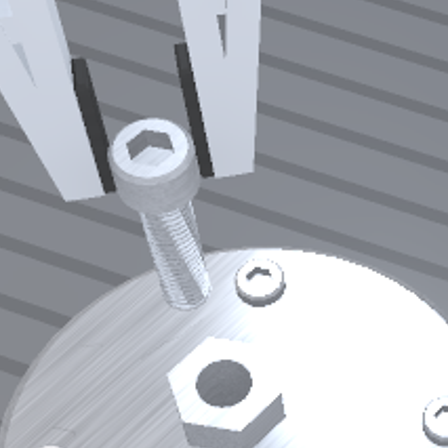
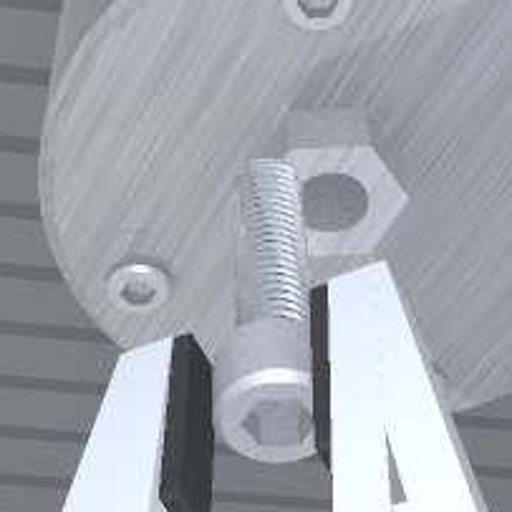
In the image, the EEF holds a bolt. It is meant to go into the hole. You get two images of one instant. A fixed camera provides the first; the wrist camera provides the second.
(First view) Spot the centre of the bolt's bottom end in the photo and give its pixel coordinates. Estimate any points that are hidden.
[187, 291]
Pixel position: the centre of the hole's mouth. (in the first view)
[224, 383]
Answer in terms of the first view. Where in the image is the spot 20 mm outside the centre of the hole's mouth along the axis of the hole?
[202, 292]
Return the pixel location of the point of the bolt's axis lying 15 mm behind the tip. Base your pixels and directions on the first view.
[168, 217]
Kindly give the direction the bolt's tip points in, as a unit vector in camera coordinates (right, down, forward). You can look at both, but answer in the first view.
[-0.05, 0.49, 0.87]
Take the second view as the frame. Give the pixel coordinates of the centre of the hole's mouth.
[330, 203]
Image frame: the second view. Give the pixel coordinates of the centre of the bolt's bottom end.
[267, 184]
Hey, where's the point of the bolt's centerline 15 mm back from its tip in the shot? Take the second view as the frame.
[273, 302]
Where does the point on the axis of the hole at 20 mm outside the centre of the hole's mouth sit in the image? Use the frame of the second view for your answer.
[347, 354]
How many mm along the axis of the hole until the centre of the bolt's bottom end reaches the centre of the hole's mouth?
7.1 mm
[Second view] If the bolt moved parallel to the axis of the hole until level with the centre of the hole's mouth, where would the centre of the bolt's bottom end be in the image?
[264, 135]
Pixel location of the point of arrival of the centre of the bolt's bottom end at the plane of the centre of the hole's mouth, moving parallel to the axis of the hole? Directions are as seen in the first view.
[195, 323]
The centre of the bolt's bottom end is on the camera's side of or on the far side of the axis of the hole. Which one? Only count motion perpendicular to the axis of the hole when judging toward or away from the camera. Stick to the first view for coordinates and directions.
Far side
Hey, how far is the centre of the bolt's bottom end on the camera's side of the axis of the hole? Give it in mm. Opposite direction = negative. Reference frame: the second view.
8.2
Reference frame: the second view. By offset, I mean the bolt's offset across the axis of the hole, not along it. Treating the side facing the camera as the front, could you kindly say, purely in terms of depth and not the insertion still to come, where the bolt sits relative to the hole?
In front of it
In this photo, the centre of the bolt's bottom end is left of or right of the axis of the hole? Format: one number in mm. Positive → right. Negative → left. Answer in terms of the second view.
-5.5
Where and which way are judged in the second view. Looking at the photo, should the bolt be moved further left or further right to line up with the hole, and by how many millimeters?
Further right, 5.5 mm
